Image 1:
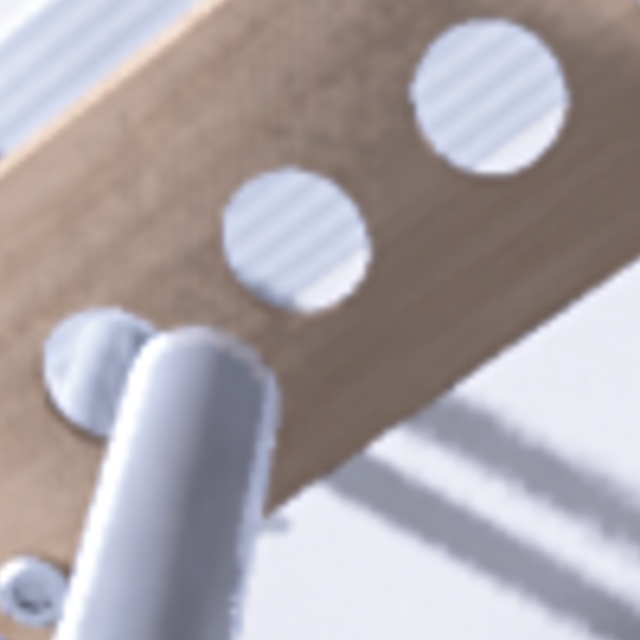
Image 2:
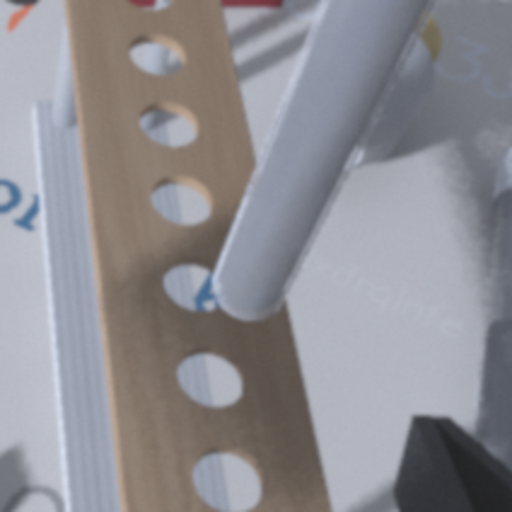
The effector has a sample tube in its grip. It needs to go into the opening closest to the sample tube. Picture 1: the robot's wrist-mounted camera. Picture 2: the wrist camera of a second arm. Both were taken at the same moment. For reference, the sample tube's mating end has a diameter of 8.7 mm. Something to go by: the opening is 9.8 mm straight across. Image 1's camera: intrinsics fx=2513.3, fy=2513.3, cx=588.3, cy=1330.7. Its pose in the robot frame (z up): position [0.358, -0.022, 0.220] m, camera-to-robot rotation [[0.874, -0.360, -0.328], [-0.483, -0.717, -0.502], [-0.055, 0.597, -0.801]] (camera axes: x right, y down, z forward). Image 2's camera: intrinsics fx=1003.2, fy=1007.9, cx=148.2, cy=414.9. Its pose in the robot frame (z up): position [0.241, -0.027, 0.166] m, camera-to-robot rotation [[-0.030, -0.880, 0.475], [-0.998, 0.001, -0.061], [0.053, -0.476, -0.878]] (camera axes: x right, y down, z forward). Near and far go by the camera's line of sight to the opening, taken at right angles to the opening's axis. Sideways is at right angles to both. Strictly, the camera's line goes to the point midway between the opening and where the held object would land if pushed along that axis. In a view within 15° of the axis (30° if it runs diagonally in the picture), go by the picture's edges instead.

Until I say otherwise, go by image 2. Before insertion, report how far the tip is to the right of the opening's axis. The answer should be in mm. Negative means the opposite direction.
-0.4

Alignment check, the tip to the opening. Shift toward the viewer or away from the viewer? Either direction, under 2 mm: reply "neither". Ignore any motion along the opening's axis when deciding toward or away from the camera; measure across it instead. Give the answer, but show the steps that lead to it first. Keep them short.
Image 2: tip at [246, 292], opening at [212, 376]
Image 1: tip at [206, 394], opening at [294, 247]
Let g be the gap along the axis, d the offset away from image 2's camera, and s the offset to the right in image 2
s ≈ -0.4 mm
In image 2 it looks 10.6 mm out along the axis: 0.57 g + 0.82 d = 10.6
In image 1 it looks -3.4 mm across the axis (right is positive): 0.94 d + 0.34 s = -3.4
Solving: g = 23.6 mm, d = -3.5 mm
Final answer: away

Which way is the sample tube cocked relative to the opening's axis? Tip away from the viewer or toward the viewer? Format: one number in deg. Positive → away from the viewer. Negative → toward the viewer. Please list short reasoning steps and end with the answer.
Tip at [246, 292]
30 mm back along its center line: [333, 101]
If it were straight, that would be at [333, 101]
The difference has a component of 0.0 px away from the viewer
At about 7.33 px/mm, that's 0.0 / 7.33 = 0.0 mm
Its back end leans asin(0.0 / 30) = 0° that way
Final answer: 0
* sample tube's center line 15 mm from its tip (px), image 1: [181, 506]
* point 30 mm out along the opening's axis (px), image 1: [258, 438]
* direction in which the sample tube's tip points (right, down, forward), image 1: [-0.02, -0.68, 0.73]
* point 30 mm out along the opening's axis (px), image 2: [273, 240]
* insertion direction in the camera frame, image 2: [-0.18, 0.48, 0.86]
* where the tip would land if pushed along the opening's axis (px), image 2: [200, 394]
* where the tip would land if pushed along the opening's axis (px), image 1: [240, 247]

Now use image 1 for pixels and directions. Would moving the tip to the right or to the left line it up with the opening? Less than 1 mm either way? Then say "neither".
right

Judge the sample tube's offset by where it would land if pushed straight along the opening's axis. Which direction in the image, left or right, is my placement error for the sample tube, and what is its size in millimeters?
Left, 3.4 mm
